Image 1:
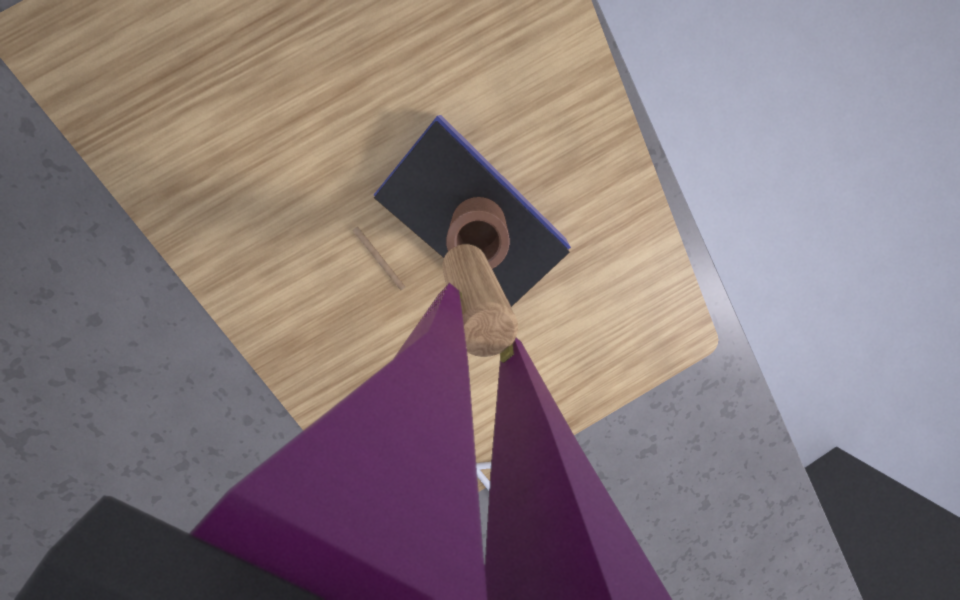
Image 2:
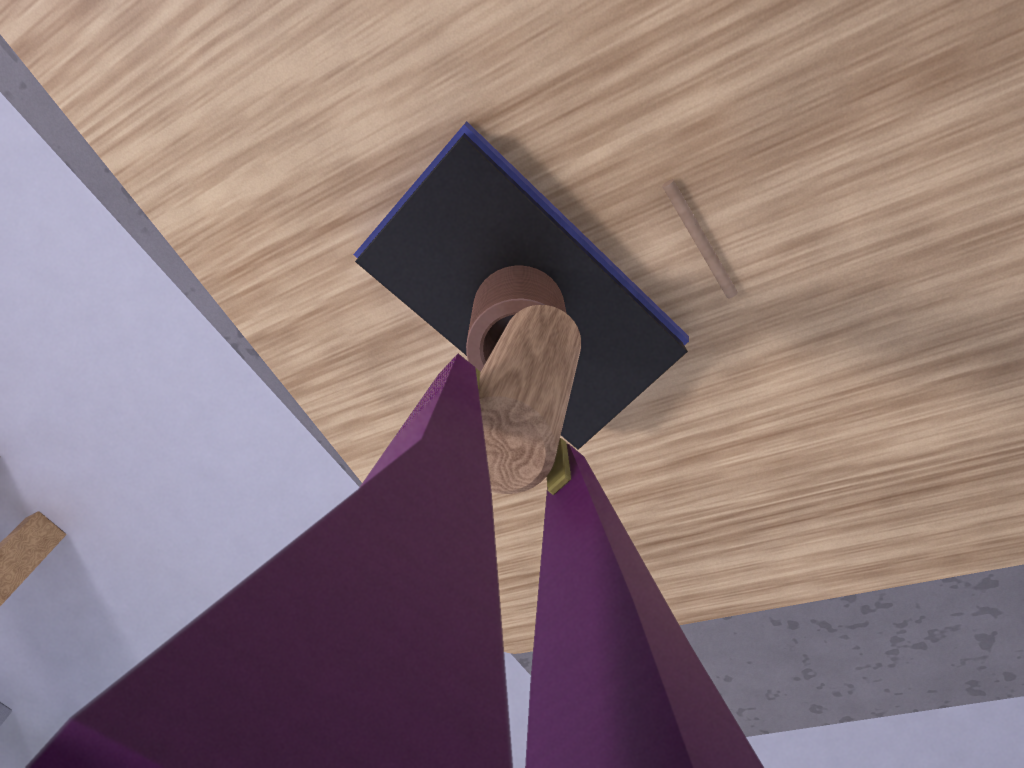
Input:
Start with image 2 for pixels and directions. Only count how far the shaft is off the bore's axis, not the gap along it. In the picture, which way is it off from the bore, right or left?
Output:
right
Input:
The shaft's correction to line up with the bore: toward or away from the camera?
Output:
Away
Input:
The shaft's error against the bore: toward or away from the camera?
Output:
Toward
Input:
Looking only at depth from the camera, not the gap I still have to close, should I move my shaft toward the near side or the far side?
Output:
Toward the far side.
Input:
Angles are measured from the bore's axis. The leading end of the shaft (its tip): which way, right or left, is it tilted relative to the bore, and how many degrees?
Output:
Right, 9°
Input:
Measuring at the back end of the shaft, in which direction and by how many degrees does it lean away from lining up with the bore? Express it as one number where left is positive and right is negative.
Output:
+9°
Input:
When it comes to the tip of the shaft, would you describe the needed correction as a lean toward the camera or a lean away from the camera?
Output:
Toward
